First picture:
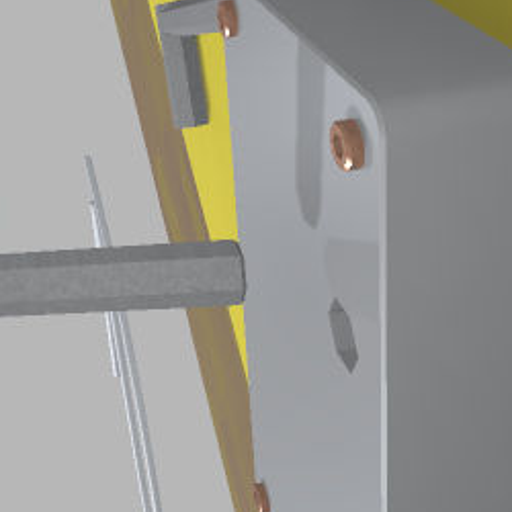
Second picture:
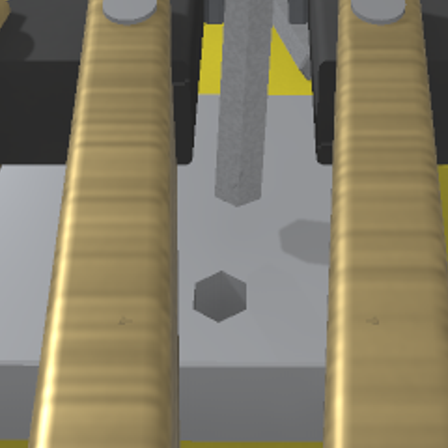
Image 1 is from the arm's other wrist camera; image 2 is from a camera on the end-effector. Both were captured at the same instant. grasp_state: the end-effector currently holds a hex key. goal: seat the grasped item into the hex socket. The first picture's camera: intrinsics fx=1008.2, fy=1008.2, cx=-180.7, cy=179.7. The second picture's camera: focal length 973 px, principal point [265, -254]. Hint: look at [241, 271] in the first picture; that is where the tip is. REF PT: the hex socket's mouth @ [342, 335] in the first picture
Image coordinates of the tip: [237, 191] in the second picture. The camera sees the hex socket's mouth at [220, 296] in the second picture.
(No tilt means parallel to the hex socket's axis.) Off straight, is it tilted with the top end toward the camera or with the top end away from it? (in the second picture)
Top away

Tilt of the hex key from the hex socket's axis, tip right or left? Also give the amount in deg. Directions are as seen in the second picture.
Left, 4 deg

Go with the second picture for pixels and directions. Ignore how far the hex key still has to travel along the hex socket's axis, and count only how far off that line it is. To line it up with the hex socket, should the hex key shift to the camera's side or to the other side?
the camera's side

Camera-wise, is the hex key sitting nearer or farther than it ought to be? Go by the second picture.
farther

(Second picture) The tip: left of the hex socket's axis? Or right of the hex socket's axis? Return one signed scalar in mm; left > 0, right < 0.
-3

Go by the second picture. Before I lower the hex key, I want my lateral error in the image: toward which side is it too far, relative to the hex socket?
The right.

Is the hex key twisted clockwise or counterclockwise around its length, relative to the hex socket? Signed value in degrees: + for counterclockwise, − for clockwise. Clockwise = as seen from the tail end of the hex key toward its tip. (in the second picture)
0
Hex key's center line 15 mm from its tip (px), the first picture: [97, 279]
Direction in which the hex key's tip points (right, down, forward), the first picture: [0.97, -0.08, -0.23]
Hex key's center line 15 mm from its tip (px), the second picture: [243, 93]
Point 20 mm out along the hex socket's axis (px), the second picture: [217, 169]
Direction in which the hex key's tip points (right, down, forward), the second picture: [-0.06, 0.97, 0.24]
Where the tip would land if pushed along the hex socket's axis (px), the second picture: [238, 228]
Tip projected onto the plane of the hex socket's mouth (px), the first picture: [304, 262]

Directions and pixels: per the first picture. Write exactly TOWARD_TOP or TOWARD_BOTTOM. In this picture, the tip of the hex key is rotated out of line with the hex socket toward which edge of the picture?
TOWARD_BOTTOM
